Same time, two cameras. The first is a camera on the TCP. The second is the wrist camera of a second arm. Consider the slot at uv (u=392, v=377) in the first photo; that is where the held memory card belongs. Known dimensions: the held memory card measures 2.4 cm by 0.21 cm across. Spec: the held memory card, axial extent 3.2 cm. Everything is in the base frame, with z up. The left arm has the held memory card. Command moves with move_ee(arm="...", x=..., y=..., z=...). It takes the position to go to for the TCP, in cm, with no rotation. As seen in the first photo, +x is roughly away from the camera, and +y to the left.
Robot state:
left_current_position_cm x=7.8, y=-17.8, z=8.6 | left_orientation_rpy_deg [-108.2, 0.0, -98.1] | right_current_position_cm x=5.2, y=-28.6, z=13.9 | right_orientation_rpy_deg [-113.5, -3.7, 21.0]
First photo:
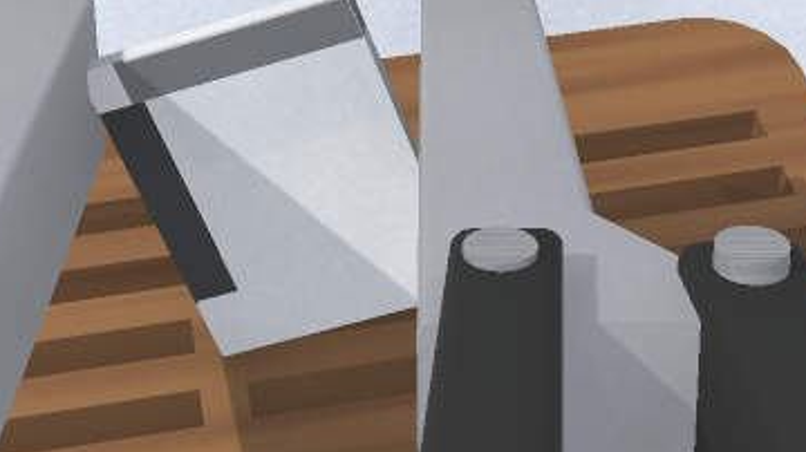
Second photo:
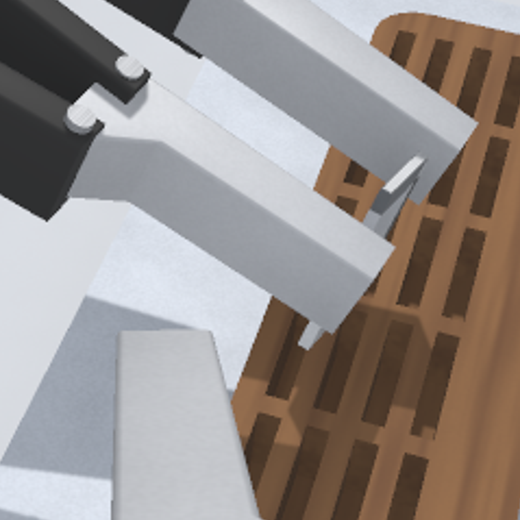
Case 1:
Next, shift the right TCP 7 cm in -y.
move_ee(arm="right", x=5.2, y=-35.6, z=13.9)
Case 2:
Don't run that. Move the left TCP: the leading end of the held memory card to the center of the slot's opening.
move_ee(arm="left", x=7.4, y=-18.2, z=8.2)
